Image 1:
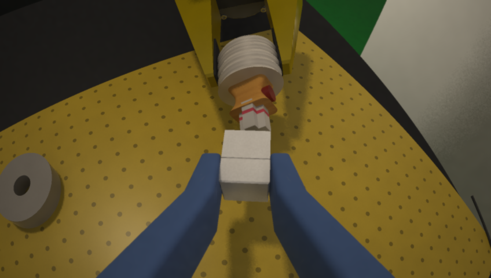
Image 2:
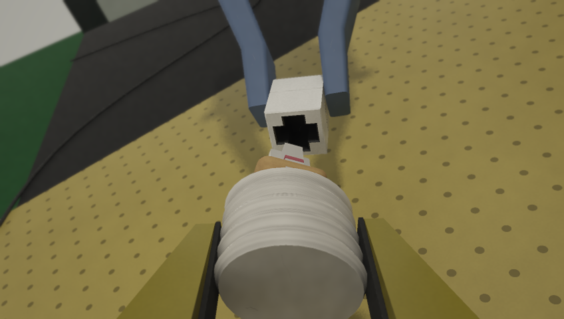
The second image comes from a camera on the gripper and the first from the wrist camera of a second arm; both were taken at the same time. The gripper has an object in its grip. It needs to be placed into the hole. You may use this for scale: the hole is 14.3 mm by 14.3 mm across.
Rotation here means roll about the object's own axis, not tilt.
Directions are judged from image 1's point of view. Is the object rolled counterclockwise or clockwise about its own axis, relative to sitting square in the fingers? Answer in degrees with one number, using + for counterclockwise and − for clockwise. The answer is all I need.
20
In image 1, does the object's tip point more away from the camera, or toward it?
toward
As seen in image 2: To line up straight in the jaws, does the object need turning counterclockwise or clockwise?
counterclockwise
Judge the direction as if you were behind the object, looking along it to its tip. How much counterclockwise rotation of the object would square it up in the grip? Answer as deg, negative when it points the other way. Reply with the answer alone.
20
